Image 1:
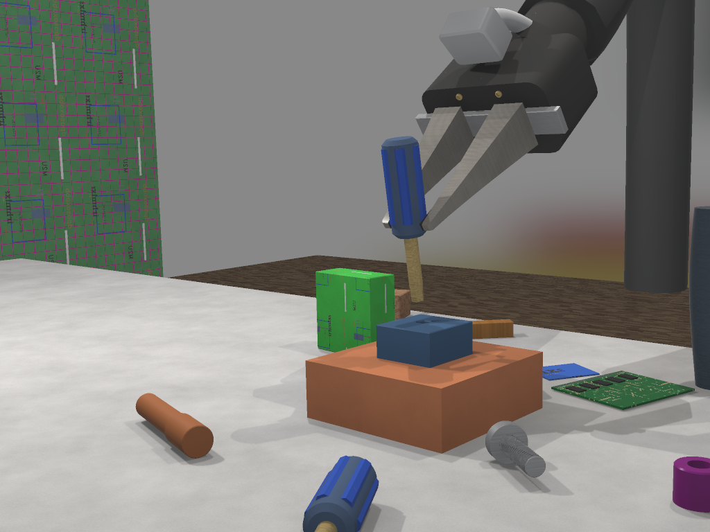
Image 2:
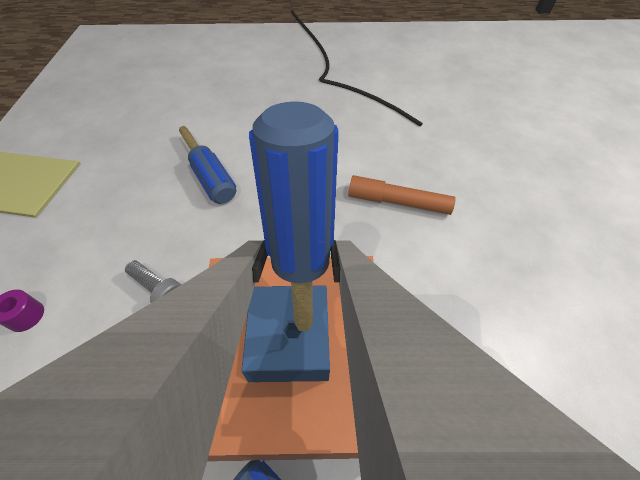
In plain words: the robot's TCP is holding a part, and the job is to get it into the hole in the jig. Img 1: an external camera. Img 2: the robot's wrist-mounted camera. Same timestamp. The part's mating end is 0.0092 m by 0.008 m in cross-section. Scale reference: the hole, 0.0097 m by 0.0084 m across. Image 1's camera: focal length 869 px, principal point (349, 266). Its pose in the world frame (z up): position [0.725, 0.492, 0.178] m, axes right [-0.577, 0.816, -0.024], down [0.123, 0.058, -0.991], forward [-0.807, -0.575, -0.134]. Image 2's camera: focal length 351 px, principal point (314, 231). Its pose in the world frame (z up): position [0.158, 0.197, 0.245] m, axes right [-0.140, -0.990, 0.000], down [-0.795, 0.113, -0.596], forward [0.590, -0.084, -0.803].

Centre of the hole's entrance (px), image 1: (423, 321)
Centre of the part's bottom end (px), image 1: (417, 300)
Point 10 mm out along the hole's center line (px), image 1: (423, 307)
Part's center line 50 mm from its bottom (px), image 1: (409, 229)
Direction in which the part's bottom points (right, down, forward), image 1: [0.13, 0.96, 0.25]
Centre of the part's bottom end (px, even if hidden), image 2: (303, 324)
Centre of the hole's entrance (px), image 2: (292, 329)
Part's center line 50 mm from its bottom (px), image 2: (300, 257)
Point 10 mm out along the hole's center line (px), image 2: (291, 322)
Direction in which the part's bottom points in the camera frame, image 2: [0.01, 0.72, 0.70]
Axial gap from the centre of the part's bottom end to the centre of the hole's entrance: 13 mm
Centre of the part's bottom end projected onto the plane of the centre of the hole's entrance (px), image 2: (304, 333)
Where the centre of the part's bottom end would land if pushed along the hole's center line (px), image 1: (418, 320)
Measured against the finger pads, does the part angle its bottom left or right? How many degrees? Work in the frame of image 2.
Right, 0.4°
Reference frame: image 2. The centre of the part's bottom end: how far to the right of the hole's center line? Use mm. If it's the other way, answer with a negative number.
6
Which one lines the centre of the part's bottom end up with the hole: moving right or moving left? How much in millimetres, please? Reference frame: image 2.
Left, 6 mm
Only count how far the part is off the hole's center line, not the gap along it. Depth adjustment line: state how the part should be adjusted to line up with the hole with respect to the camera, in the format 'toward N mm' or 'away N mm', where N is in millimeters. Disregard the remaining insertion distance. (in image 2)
away 3 mm
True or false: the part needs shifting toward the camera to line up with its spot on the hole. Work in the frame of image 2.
False
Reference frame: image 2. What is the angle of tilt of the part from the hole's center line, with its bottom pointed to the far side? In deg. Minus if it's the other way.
-9.4
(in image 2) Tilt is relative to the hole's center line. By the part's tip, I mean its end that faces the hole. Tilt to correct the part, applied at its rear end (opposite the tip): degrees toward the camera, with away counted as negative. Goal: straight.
9.4°
